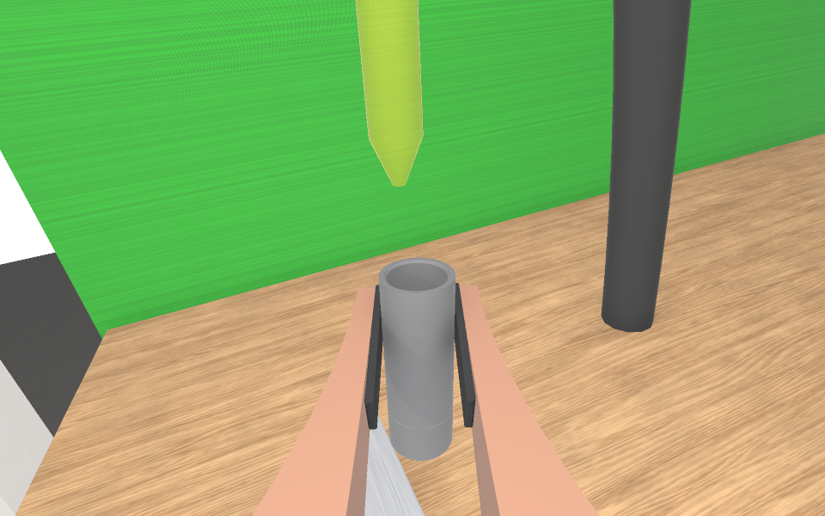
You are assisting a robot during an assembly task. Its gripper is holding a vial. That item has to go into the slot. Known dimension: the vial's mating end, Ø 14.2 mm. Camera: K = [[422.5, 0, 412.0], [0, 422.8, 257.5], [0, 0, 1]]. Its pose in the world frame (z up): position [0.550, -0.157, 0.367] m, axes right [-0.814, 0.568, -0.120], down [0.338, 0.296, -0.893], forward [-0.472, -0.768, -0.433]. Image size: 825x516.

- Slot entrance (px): [417, 274]
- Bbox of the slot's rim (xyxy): [386, 260, 447, 289]
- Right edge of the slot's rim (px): [447, 273]
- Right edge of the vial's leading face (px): [405, 184]
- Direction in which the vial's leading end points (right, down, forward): [0.05, 0.89, 0.45]
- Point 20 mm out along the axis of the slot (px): [415, 193]
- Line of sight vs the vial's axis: 73 degrees
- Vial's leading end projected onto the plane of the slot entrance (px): [401, 237]
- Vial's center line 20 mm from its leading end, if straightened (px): [395, 107]

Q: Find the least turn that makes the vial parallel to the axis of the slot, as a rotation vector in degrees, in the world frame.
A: [0, -2, 0]

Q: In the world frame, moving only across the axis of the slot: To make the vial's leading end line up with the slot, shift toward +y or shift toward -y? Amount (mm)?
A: 21.4 mm +y

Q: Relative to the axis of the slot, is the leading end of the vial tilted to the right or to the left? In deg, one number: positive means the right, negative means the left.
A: 1

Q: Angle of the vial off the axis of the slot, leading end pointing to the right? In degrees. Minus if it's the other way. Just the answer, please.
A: 1

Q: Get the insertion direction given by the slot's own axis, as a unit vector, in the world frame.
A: [0.08, -0.05, -1.00]

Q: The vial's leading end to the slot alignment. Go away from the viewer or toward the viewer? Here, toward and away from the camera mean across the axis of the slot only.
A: Toward

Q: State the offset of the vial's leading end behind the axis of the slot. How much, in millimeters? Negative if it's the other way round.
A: 23.2
